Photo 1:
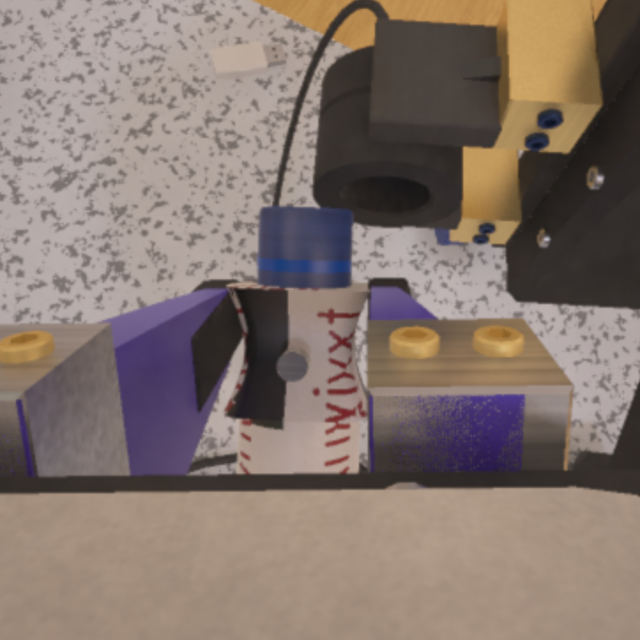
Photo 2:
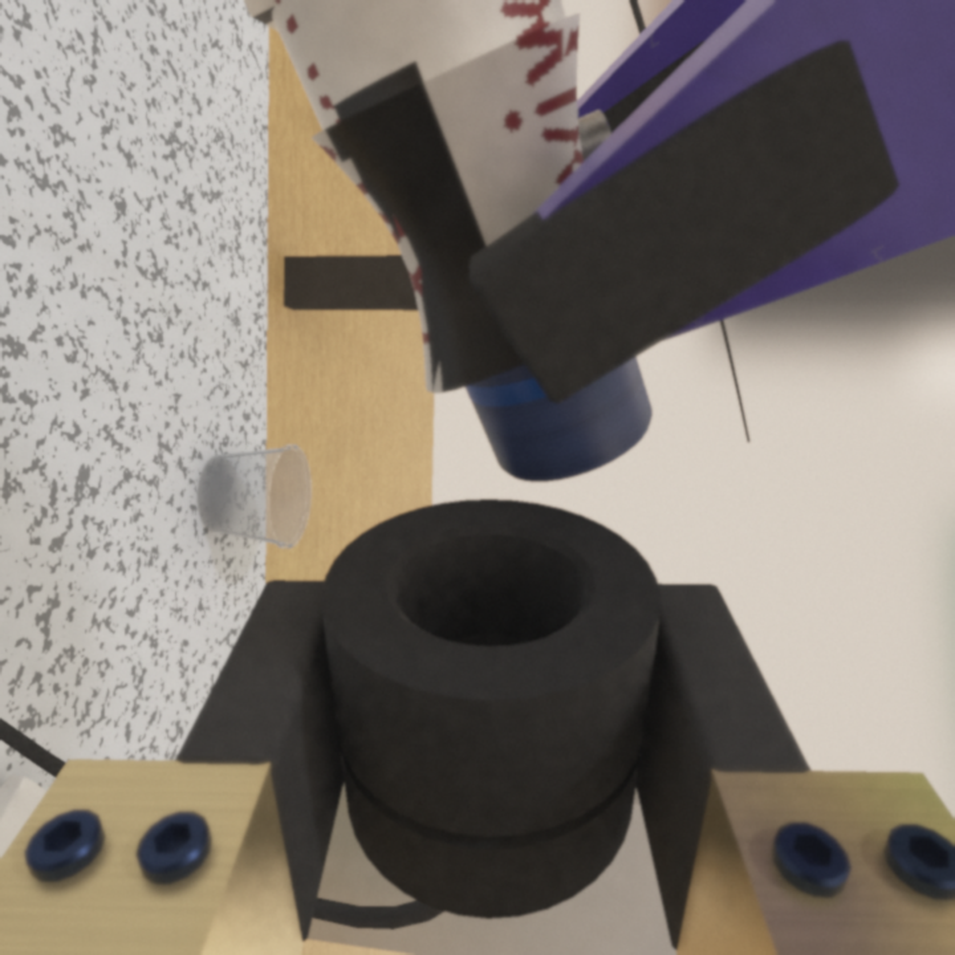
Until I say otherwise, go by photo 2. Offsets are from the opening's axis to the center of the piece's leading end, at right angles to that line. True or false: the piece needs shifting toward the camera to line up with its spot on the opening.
True

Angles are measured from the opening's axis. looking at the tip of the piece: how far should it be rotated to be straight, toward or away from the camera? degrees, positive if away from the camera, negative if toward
-3.0°

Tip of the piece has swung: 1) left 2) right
2

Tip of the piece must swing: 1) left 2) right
1

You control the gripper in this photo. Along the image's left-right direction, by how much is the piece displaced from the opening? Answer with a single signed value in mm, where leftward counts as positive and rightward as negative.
-9.1 mm

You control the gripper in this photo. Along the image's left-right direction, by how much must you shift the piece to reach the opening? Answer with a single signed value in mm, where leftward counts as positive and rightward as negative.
+9.1 mm

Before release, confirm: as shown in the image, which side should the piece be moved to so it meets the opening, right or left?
Left
